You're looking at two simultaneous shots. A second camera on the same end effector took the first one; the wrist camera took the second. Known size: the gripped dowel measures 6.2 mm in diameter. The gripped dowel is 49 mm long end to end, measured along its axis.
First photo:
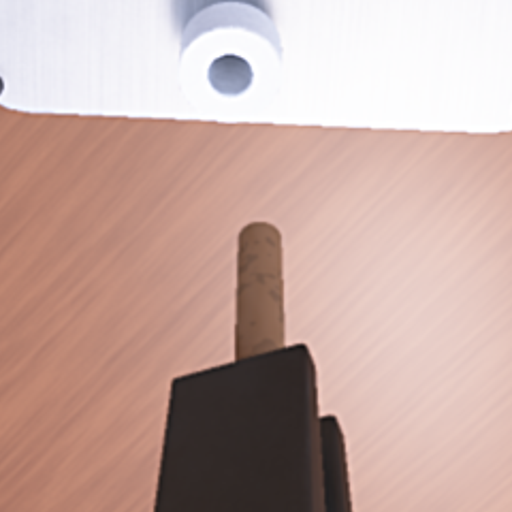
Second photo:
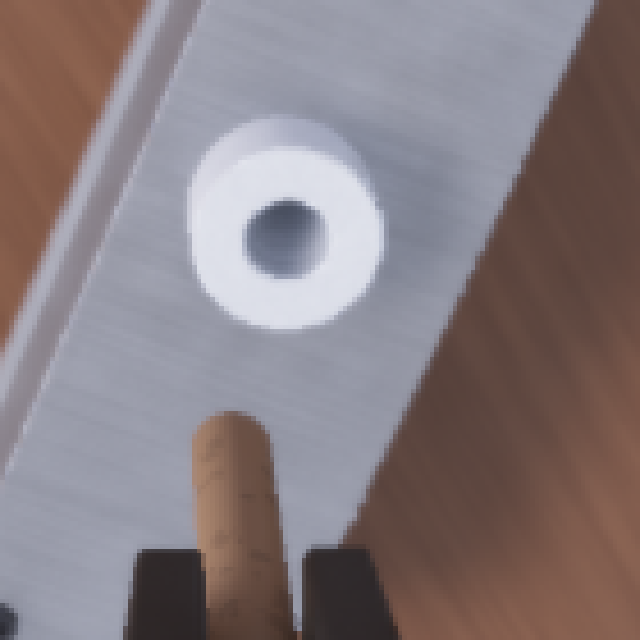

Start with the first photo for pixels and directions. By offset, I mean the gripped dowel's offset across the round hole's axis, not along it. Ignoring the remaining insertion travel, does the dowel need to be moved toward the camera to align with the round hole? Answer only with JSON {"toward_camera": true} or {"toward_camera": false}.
{"toward_camera": true}
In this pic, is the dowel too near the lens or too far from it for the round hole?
Too far
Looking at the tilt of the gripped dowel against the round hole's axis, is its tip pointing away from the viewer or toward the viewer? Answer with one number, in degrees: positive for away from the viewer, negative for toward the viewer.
0
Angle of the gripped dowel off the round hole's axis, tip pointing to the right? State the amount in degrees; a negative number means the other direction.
0
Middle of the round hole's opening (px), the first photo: (229, 75)
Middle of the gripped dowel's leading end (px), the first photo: (259, 240)
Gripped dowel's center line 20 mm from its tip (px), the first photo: (259, 339)
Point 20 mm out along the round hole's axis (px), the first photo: (226, 136)
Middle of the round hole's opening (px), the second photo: (288, 241)
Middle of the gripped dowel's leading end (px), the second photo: (230, 447)
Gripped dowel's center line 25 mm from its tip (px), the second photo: (246, 608)
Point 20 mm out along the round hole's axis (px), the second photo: (304, 322)
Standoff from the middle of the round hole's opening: 38 mm
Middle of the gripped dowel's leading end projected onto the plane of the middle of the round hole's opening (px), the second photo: (214, 271)
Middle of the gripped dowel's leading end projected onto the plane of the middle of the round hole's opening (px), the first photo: (259, 104)
